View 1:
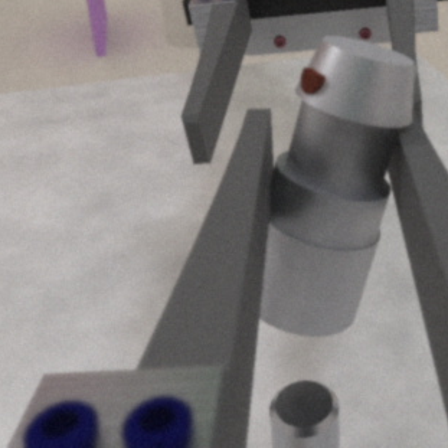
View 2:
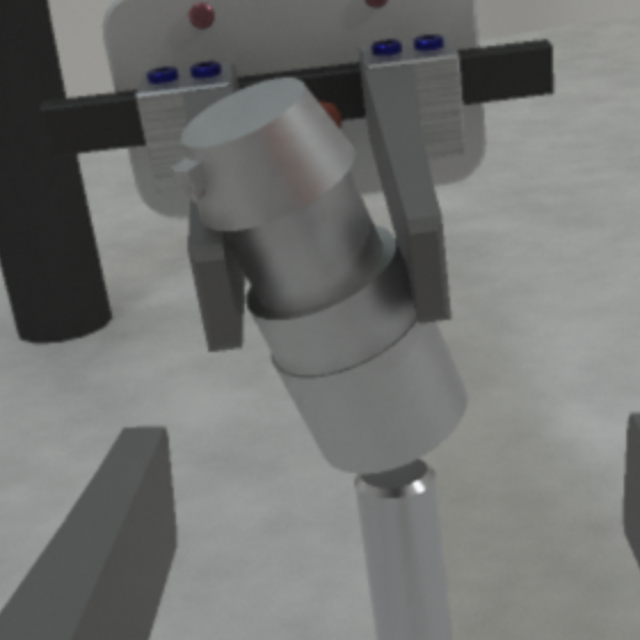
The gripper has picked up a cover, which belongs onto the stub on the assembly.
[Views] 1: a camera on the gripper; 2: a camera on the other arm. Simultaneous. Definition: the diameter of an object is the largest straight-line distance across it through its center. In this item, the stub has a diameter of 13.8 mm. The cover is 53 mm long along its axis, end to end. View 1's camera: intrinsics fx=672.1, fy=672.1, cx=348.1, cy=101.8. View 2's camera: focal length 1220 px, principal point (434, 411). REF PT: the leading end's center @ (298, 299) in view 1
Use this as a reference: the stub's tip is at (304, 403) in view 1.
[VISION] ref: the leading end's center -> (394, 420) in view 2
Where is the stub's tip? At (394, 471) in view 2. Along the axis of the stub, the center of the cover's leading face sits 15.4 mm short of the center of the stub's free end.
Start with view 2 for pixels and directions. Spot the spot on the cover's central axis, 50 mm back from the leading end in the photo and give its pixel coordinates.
(253, 135)
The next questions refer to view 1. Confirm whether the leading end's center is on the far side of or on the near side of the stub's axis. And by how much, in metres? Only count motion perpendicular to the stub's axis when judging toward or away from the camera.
far side, 0.012 m
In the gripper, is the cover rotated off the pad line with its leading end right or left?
left
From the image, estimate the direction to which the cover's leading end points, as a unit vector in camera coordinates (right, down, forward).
[-0.26, 0.93, 0.25]
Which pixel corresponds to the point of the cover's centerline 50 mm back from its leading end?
(363, 68)
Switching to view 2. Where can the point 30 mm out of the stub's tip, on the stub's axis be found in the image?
(373, 305)
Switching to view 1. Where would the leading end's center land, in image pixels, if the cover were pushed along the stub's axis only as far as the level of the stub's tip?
(301, 357)
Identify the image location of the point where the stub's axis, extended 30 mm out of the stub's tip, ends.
(297, 280)
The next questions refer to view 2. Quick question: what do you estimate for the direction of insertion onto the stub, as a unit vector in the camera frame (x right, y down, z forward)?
[0.09, 0.89, 0.44]
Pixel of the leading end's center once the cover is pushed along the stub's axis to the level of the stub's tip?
(404, 506)
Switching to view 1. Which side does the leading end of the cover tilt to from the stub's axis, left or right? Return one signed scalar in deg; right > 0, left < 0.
-17
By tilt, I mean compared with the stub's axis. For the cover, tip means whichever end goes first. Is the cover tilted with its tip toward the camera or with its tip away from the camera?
It's tilted 8° with its tip toward the camera.
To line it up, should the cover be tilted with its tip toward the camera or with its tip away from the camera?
Tilt it 8° with its tip away from the camera.
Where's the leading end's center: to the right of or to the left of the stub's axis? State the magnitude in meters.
0.000 m
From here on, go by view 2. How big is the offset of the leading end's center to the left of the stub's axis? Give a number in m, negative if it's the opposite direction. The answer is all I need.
-0.001
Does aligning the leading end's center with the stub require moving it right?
no
